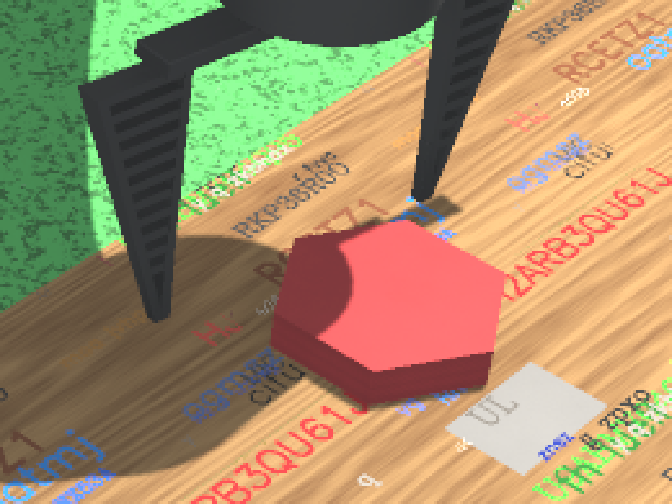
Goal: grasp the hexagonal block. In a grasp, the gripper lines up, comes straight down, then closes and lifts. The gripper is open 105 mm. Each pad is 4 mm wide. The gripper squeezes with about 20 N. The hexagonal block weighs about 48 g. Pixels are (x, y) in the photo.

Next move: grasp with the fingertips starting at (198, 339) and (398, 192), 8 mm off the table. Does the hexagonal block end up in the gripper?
No.
